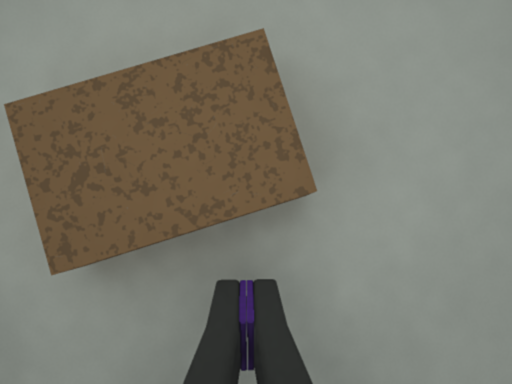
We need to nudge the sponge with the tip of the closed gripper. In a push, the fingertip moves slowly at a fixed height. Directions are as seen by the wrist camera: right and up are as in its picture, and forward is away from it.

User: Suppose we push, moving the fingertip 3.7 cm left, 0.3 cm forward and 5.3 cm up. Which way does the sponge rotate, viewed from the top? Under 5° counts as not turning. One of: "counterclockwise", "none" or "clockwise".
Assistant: clockwise
